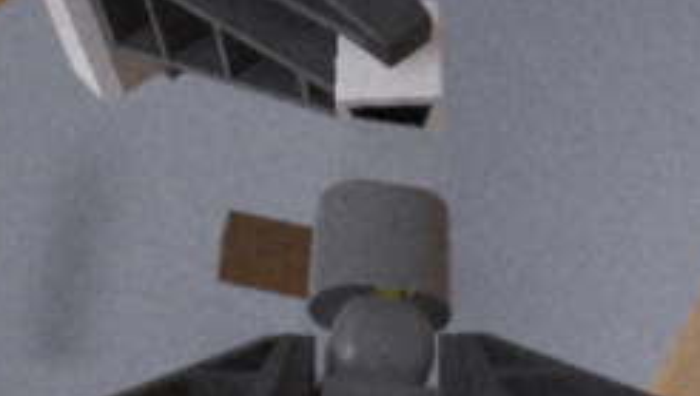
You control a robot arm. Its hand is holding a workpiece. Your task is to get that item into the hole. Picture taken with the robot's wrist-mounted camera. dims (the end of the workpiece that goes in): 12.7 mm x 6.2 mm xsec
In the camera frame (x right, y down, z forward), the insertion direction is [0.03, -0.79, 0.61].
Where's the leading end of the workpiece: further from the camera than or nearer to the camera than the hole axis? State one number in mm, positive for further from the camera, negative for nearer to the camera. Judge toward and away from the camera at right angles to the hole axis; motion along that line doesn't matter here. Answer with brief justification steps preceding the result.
Tip at [384, 136], hole at [391, 119]
Gap along the axis ≈ 9.3 mm
Pushed straight in, it lands at [385, 90]
Its miss has a component of 29.5 px nearer to the camera
Scale that way ≈ 4.34 px/mm
Offset = 29.5 / 4.34 = 6.8 mm
So: -6.8

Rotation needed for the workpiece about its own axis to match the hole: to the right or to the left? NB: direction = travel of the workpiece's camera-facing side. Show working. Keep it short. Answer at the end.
Across its tip, its midline runs from [345, 130] to [423, 142]
Matched to the hole, that would run from [345, 137] to [424, 135]
So it's rolled about 15° to the right
So: Left

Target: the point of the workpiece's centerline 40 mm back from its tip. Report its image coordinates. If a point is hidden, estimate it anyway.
[377, 387]

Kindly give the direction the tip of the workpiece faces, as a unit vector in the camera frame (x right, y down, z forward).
[0.05, -0.79, 0.62]

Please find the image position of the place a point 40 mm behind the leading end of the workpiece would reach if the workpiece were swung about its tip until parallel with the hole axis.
[381, 388]

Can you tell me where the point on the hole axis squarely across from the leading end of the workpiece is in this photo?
[391, 165]
